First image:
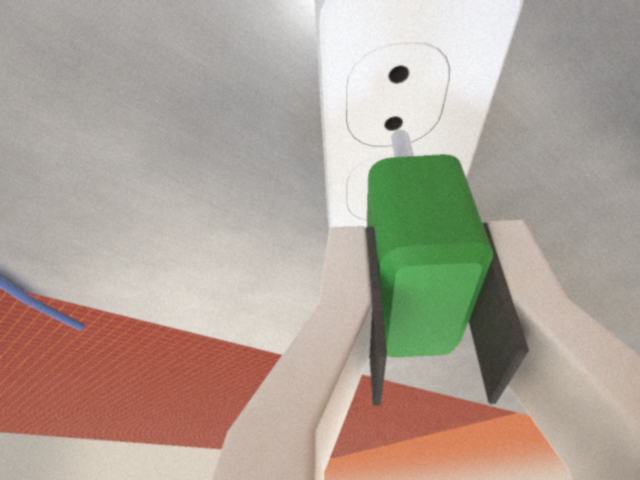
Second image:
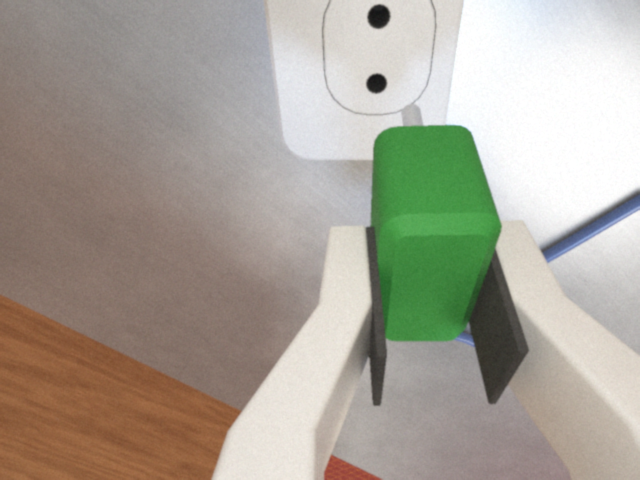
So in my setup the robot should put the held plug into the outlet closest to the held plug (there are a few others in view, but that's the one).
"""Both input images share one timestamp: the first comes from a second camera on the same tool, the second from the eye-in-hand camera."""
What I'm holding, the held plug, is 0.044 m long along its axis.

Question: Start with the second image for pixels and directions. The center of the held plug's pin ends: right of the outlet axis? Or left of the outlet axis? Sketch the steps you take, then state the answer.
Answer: Tip at (406, 145), outlet at (377, 51)
Gap along the axis ≈ 37.0 mm
Pushed straight in, it lands at (399, 82)
Its miss has a component of 18.9 px right
Scale that way ≈ 3.43 px/mm
Offset = 18.9 / 3.43 = 5.5 mm
So: right

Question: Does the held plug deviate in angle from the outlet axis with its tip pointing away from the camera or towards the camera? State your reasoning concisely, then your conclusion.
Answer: Tip at (406, 145)
30 mm back along its center line: (421, 237)
If it were straight, that would be at (416, 224)
The difference has a component of 13.9 px away from the camera
At about 3.83 px/mm, that's 13.9 / 3.83 = 3.6 mm
Its tail end leans asin(3.6 / 30) = 7° that way, so its tip points towards the camera
So: towards

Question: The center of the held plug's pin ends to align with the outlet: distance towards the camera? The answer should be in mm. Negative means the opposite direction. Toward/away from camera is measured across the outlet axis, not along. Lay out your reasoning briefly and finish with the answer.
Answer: The second image: tip at (406, 145), outlet at (377, 51)
The first image: tip at (396, 166), outlet at (396, 100)
Let g be the gap along the axis, d the offset away from the second image's camera, and s the offset to the right in the second image
s ≈ 5.5 mm
In the second image it looks 21.6 mm out along the axis: 0.33 g + 0.94 d - 0.05 s = 21.6
In the first image it looks 15.7 mm out along the axis: 0.65 g - 0.75 d - 0.11 s = 15.7
Solving: g = 37.0 mm, d = 10.3 mm
So: 10.3

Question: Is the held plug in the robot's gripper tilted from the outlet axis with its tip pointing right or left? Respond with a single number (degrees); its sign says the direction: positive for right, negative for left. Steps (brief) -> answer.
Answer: Tip at (406, 145)
30 mm back along its center line: (421, 237)
If it were straight, that would be at (416, 224)
The difference has a component of 3.9 px right
At about 5.22 px/mm, that's 3.9 / 5.22 = 0.7 mm
Its tail end leans asin(0.7 / 30) = 1° that way, so its tip points left
So: -1
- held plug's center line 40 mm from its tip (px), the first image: (424, 299)
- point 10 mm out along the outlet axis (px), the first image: (401, 121)
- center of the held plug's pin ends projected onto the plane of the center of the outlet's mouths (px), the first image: (376, 77)
